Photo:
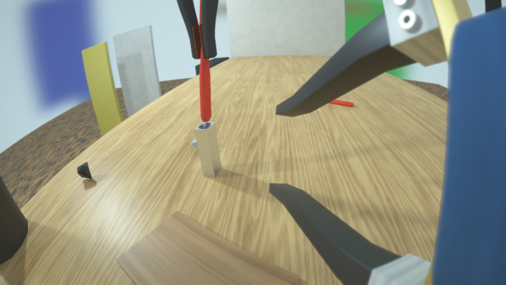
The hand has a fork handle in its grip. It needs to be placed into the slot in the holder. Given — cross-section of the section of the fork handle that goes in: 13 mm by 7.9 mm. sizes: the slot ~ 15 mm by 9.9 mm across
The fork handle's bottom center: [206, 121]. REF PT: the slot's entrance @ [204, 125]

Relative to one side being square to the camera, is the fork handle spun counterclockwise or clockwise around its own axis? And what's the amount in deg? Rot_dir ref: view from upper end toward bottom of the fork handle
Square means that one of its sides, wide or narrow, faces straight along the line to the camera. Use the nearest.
Unclear from this view: somewhere between 34 deg clockwise and 0 deg. I'd look again from closer, or from another side.

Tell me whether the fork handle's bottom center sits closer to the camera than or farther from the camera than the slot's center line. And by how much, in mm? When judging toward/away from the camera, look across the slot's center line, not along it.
Hard to tell from this view: probably between 0 mm and 12 mm farther. I'd look again from closer, or from another side.

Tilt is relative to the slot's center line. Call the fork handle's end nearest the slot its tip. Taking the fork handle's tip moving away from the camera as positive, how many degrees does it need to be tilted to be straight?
5°

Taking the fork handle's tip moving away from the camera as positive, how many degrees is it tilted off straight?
-5°

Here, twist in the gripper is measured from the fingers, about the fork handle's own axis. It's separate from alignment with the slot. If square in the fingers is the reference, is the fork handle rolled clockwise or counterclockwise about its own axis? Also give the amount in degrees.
Can't tell exactly from this view: somewhere between 16 deg counterclockwise and 50 deg counterclockwise. I'd look again from closer, or from another side.

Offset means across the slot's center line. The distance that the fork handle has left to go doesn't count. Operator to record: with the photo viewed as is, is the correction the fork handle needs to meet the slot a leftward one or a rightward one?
Leftward

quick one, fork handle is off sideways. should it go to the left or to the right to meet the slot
to the left

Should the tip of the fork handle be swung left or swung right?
It should be swung right.

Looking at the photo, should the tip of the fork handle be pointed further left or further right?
It should be pointed further right.

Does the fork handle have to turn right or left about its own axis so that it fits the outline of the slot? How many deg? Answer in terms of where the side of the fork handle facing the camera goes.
Can't tell exactly from this view: somewhere between 7 deg left and 27 deg right. A closer look or another angle would help.

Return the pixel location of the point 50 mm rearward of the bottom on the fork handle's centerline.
[204, 67]

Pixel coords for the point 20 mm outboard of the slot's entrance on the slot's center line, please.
[201, 105]

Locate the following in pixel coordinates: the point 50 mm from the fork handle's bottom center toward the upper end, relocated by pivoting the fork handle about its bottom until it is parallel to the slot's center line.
[199, 68]

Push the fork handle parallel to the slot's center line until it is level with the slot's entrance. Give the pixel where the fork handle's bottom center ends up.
[206, 123]

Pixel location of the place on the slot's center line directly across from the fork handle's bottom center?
[204, 122]

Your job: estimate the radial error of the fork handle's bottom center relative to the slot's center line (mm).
4 mm
